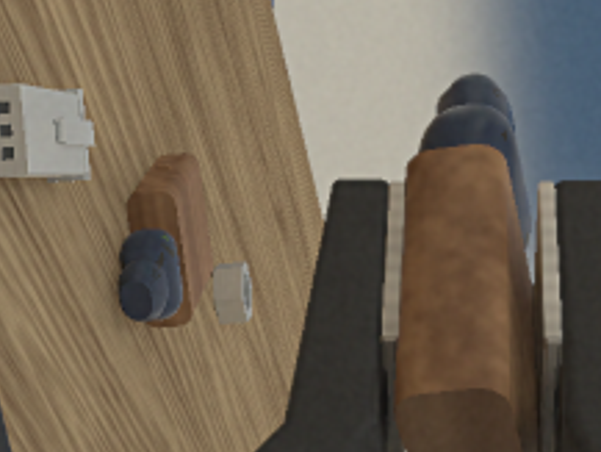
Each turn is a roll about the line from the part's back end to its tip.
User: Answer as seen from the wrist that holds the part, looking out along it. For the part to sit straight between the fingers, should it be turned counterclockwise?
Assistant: No

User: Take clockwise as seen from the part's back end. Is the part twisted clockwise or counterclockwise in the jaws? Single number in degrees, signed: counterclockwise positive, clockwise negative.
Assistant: 10

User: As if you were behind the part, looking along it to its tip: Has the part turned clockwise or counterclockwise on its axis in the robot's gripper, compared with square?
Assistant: Counterclockwise
